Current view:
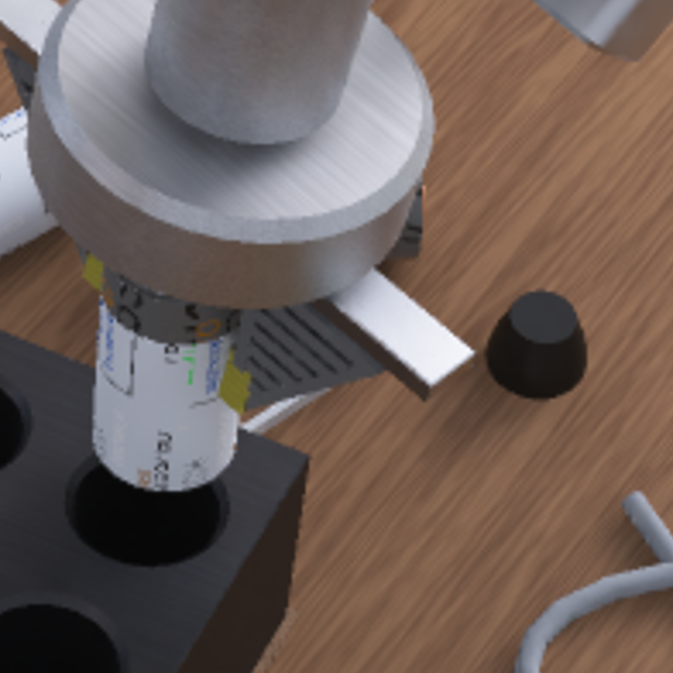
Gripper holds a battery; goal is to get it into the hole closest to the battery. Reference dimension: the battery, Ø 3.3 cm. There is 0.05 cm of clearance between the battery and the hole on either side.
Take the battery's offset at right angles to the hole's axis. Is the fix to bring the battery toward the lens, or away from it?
Toward the lens, 11 mm.
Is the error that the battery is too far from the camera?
Yes
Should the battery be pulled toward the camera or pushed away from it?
pulled
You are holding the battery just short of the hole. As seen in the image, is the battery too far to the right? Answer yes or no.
Yes
